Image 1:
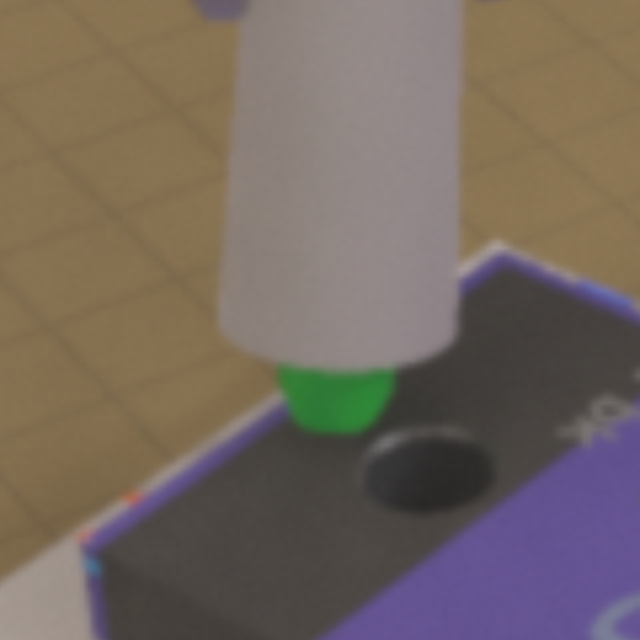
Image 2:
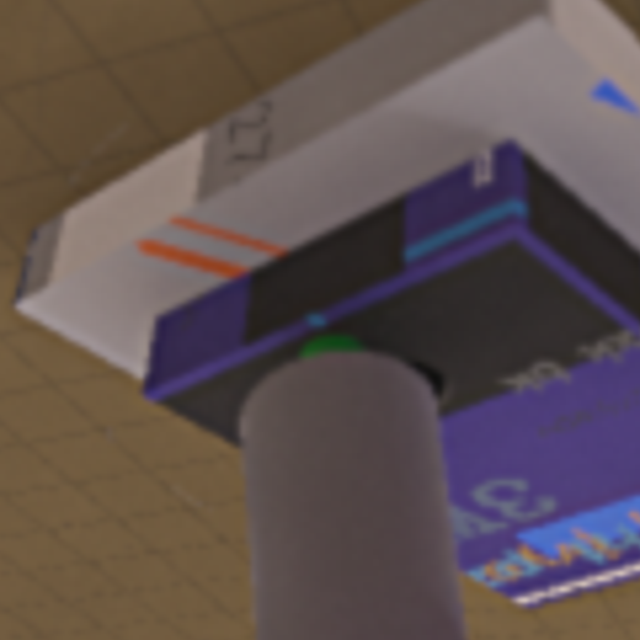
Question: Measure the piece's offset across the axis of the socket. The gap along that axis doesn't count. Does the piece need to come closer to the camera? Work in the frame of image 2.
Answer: No.
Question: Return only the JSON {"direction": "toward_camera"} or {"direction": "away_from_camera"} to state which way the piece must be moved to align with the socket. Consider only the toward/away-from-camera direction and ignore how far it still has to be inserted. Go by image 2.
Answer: {"direction": "away_from_camera"}
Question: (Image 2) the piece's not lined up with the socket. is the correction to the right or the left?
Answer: to the right
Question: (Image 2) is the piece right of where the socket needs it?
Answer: no
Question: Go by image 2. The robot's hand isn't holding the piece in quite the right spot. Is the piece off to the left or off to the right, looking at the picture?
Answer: It's off to the left.
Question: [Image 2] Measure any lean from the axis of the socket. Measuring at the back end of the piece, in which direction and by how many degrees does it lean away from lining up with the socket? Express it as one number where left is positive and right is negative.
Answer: -7°
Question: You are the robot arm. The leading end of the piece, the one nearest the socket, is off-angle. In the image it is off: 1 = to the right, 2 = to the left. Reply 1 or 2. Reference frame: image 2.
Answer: 2
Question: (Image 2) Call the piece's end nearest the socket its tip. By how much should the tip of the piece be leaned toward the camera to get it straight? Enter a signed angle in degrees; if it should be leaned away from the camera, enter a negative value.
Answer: 12°
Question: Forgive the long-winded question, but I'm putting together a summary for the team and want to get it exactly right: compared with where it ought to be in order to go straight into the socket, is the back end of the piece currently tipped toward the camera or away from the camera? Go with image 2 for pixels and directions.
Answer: Toward
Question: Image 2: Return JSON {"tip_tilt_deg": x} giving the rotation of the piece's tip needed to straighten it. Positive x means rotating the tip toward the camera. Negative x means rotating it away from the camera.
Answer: {"tip_tilt_deg": 12}
